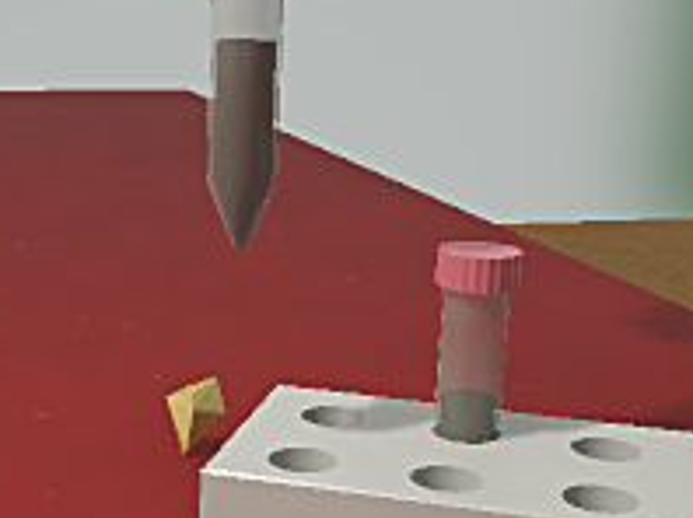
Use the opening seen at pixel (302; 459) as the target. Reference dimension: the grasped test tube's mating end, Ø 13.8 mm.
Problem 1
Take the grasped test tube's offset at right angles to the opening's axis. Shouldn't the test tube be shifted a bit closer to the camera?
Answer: Yes
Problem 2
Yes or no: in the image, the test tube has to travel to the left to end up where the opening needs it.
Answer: No
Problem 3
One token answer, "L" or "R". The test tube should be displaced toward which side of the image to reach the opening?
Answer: R
